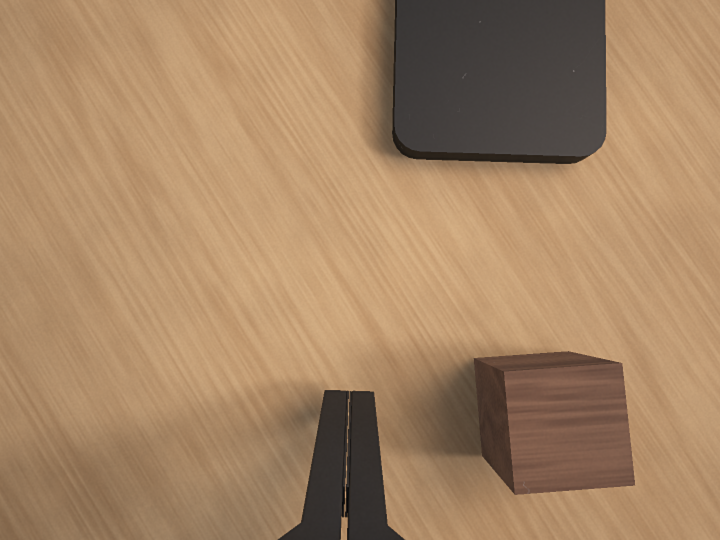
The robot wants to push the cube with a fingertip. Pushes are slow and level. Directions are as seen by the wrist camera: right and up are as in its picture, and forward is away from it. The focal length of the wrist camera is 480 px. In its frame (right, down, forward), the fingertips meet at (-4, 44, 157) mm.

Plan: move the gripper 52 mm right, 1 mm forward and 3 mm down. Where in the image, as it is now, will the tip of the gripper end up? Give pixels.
(507, 412)

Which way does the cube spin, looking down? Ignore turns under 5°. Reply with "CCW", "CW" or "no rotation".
no rotation

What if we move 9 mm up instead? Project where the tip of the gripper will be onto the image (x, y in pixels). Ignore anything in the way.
(349, 376)

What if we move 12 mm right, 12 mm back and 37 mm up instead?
(388, 293)

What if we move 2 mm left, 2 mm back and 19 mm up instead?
(341, 347)

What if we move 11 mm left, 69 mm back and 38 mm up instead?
(278, 300)
